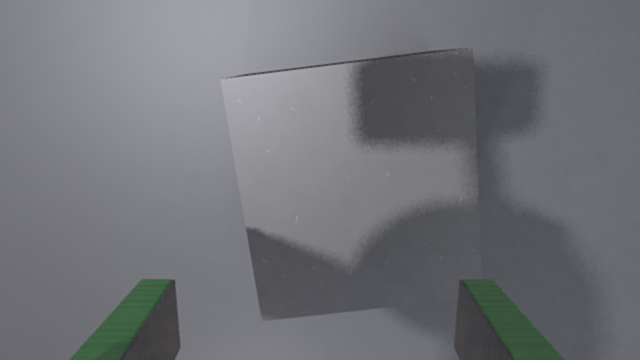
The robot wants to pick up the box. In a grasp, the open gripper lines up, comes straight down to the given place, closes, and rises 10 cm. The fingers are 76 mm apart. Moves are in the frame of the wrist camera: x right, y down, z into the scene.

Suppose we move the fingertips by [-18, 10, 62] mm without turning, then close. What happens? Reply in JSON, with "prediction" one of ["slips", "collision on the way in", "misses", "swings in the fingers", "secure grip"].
{"prediction": "misses"}
